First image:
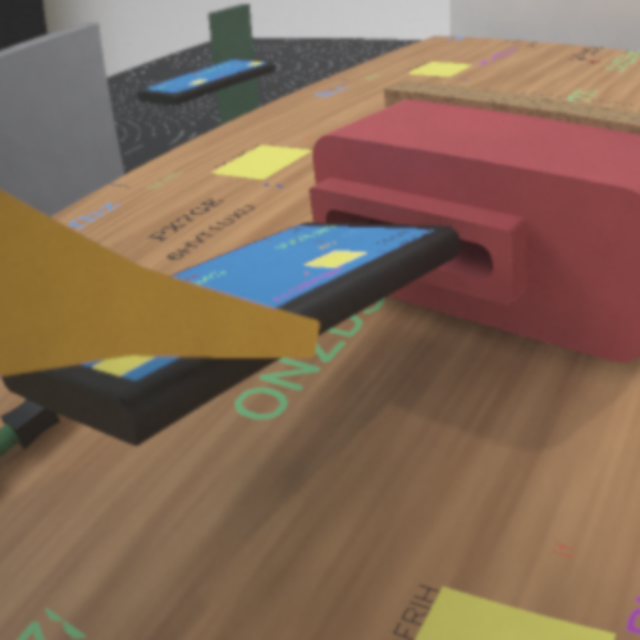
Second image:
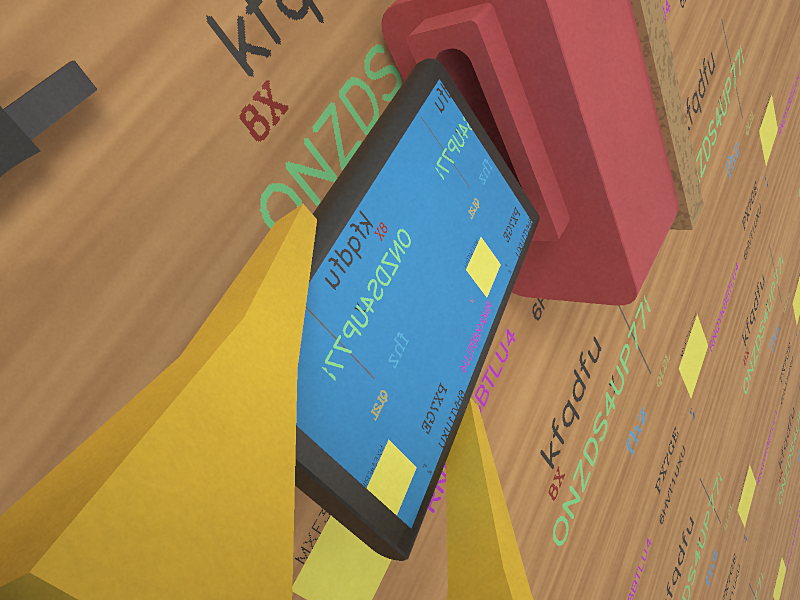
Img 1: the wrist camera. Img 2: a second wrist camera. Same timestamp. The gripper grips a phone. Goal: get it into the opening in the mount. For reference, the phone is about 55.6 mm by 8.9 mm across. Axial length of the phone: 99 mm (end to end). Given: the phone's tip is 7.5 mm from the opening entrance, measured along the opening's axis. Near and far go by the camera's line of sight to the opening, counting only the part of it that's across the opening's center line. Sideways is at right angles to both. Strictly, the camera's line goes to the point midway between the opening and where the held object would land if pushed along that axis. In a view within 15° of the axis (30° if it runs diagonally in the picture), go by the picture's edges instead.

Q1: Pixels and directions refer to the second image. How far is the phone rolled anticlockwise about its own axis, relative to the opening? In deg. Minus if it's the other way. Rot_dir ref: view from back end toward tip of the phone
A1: +9
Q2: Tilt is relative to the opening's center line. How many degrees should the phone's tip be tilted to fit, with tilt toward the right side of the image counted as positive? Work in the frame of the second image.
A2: 7°
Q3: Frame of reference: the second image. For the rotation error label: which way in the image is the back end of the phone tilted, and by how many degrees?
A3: Right, 7°
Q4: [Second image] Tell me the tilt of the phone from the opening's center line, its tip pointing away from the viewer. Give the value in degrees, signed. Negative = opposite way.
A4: +6
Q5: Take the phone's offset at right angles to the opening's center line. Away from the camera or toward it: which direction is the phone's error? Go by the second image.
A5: Toward the camera.
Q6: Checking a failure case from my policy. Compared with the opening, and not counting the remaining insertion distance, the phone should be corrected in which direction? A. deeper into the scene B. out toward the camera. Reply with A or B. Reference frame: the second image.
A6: A
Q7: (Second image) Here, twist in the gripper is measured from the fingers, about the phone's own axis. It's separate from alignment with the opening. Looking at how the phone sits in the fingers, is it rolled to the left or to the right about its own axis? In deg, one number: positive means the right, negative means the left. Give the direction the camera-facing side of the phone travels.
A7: 0
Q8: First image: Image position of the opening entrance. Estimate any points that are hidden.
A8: (402, 242)
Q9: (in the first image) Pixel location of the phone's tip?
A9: (373, 238)
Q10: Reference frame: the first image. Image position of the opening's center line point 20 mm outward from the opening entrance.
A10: (358, 274)
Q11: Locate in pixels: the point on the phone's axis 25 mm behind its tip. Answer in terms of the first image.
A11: (313, 265)
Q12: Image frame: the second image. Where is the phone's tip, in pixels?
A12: (480, 148)
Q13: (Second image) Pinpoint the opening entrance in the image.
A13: (487, 145)
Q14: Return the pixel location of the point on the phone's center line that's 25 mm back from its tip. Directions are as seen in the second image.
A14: (449, 211)
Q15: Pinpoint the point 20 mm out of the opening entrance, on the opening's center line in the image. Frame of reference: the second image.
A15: (452, 191)
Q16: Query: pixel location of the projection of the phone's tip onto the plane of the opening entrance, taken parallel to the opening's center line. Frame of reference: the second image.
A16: (493, 132)
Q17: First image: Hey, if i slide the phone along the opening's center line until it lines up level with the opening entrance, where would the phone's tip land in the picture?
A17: (390, 228)
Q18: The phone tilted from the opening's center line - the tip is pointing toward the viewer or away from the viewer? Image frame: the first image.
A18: away
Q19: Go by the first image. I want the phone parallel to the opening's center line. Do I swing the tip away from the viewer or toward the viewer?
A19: toward
